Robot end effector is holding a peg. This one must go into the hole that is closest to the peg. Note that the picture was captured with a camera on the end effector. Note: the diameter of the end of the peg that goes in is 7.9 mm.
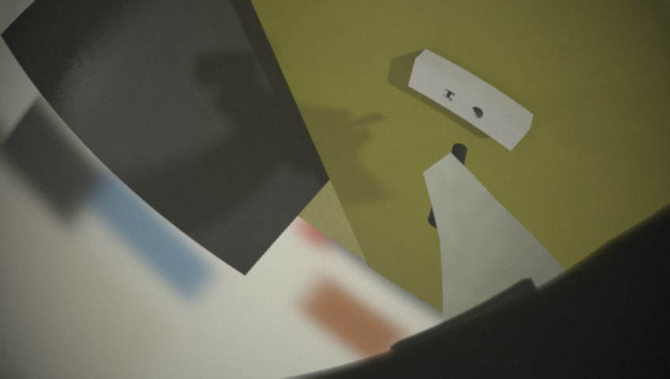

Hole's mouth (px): (476, 112)
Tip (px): (460, 147)
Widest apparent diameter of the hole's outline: 14 px
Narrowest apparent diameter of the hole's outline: 10 px
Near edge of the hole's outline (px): (479, 107)
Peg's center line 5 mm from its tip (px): (458, 155)
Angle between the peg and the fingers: 37°
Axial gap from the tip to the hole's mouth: 32.2 mm
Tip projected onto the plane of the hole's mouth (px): (479, 113)
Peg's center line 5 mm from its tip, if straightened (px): (456, 154)
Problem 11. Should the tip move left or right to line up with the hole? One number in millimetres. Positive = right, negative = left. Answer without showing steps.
-1.4
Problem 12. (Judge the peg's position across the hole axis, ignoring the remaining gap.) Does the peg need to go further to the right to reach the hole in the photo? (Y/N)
N
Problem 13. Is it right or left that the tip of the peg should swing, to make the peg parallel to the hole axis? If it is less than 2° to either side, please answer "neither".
Right
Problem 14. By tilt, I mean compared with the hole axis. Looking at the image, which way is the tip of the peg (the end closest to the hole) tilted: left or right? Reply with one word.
left
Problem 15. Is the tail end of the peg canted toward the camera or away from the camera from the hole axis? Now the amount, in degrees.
2° toward
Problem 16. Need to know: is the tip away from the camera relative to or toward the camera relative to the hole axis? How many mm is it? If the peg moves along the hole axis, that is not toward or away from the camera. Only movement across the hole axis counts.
0.7 mm toward
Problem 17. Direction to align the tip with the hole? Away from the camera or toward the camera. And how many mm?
0.7 mm away
